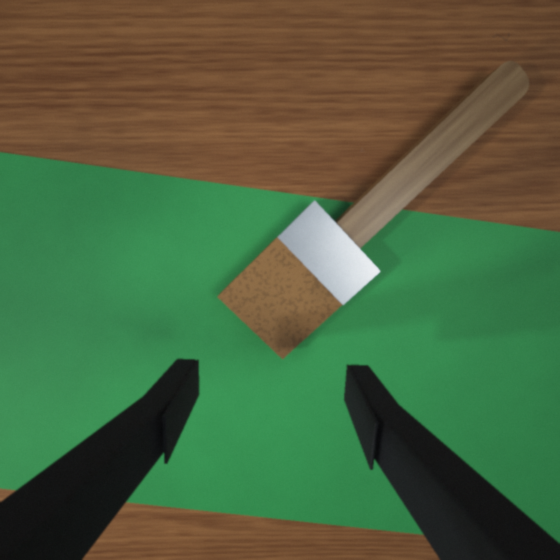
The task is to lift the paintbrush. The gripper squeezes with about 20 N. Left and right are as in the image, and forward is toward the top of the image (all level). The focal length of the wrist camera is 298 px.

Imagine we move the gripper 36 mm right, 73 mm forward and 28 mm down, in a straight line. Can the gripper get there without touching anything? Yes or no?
Yes

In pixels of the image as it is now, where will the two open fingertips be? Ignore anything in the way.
(282, 206) and (413, 211)
